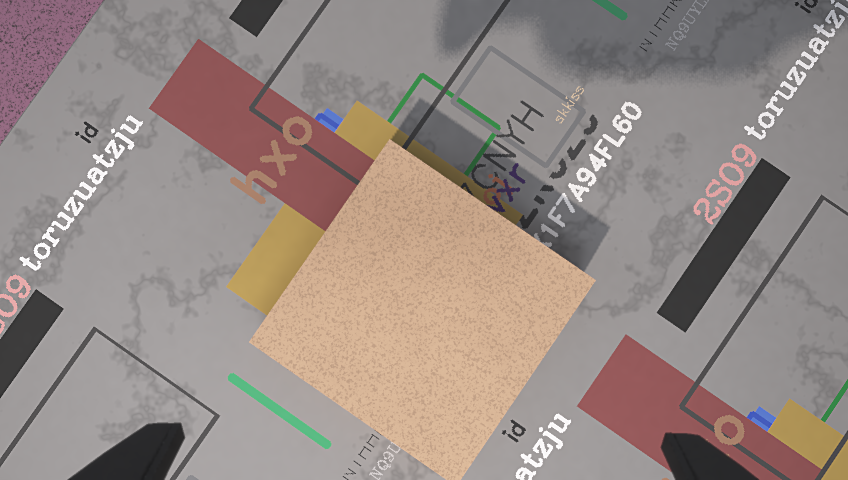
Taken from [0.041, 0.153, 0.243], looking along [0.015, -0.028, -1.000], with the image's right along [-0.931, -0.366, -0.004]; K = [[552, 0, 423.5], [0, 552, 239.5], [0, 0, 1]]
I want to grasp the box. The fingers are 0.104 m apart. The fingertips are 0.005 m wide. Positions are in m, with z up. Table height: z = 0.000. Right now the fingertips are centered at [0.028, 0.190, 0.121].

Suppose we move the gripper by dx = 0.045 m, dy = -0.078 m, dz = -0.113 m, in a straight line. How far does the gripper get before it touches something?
All the way

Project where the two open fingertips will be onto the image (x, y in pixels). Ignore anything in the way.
[270, 135] and [514, 139]
